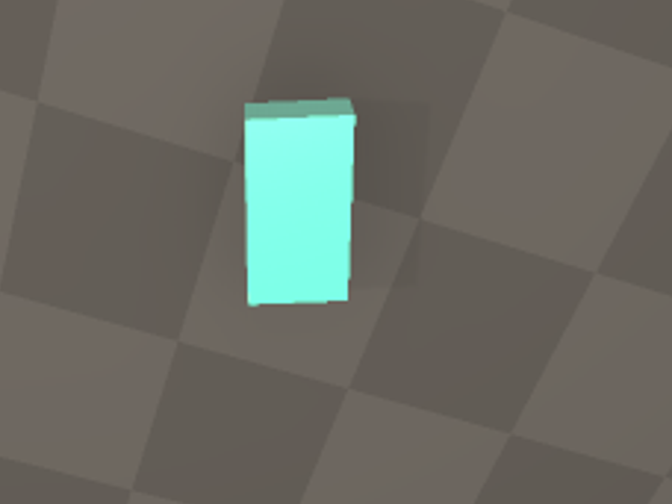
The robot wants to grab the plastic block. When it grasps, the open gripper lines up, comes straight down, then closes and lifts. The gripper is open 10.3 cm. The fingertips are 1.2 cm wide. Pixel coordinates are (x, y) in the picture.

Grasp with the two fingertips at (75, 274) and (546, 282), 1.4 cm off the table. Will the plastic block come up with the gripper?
No.
